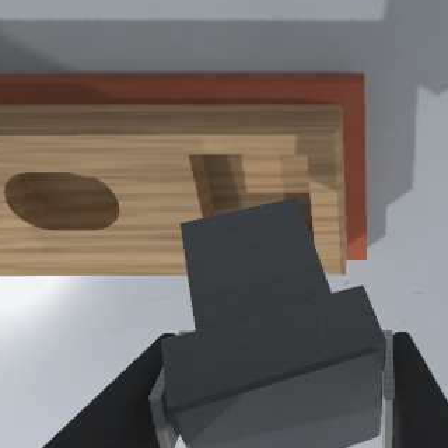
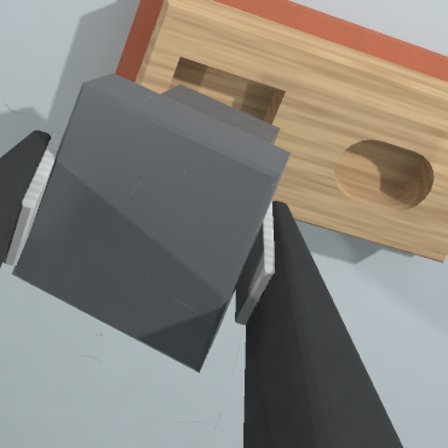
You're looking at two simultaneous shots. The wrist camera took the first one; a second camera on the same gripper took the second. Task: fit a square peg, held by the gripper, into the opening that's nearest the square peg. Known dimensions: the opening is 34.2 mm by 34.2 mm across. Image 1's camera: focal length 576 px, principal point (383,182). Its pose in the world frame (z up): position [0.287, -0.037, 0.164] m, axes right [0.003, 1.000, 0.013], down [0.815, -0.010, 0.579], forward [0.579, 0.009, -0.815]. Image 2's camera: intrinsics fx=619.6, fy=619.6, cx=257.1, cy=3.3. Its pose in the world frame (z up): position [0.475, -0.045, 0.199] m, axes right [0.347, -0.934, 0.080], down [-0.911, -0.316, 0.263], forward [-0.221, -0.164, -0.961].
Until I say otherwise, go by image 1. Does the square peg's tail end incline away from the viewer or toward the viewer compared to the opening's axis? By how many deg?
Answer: Away, 1°

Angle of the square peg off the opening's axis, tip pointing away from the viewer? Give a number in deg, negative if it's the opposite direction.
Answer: -1

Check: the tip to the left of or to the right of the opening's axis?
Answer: Right

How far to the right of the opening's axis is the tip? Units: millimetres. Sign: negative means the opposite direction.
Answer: 1.5

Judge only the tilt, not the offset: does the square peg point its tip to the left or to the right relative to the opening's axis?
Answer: Left

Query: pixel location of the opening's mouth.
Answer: (255,201)

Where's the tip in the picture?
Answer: (247,247)

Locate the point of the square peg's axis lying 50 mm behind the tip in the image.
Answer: (289,414)

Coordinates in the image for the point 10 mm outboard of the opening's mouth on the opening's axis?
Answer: (249,222)

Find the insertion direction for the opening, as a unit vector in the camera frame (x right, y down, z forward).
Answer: [-0.01, -0.58, 0.82]

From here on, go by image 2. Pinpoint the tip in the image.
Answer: (210,155)

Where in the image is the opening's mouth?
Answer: (214,123)

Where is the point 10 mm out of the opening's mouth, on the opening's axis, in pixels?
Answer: (215,138)

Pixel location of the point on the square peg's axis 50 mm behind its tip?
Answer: (144,222)

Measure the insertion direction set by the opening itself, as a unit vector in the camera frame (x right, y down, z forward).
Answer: [-0.08, -0.26, 0.96]

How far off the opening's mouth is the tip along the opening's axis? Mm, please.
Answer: 21.2 mm

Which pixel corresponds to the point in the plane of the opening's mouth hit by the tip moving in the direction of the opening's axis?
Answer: (209,121)

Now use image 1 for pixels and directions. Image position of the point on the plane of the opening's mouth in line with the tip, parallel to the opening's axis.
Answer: (260,201)
